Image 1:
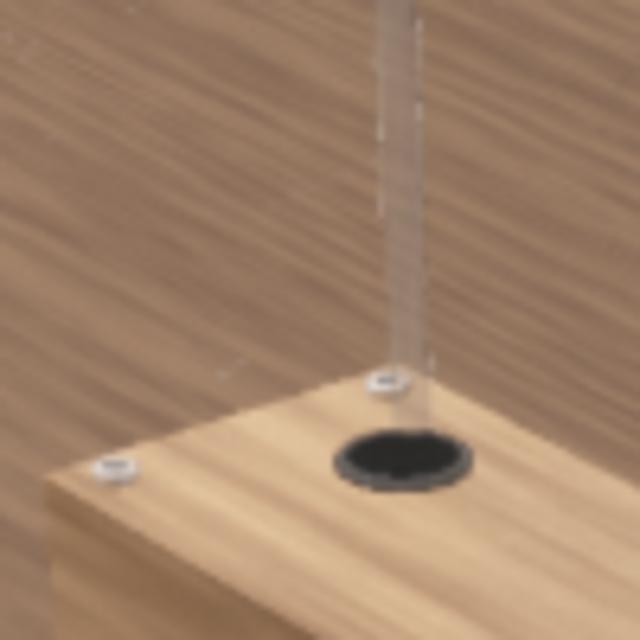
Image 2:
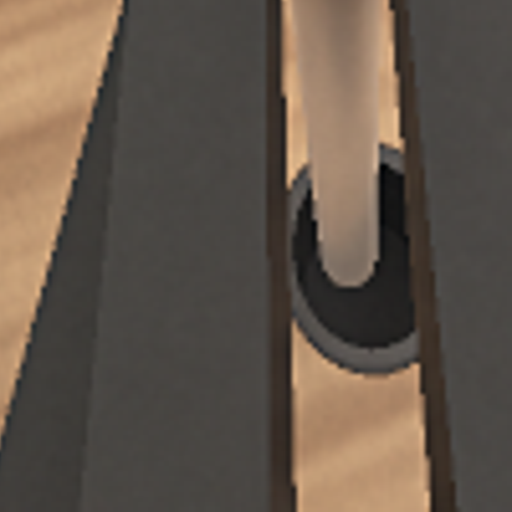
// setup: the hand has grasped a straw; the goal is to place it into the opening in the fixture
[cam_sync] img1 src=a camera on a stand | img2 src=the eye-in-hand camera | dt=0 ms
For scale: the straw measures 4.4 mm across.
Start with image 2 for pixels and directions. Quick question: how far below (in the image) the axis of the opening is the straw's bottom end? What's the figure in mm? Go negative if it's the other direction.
0.6
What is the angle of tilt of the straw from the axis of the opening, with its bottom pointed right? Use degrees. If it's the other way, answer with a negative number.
-0.1
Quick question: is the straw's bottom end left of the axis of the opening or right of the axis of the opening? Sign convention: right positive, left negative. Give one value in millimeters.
-1.5
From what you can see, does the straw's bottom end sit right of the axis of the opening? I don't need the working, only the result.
no
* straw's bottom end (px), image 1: (412, 422)
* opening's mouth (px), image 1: (403, 454)
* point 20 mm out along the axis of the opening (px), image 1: (396, 276)
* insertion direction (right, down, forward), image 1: [-0.02, 0.83, 0.55]
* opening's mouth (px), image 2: (366, 251)
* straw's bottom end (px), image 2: (347, 251)
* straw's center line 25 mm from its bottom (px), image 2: (344, 191)
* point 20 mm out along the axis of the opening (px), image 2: (366, 206)
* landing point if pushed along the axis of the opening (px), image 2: (348, 260)
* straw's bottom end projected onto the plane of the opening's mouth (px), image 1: (413, 459)
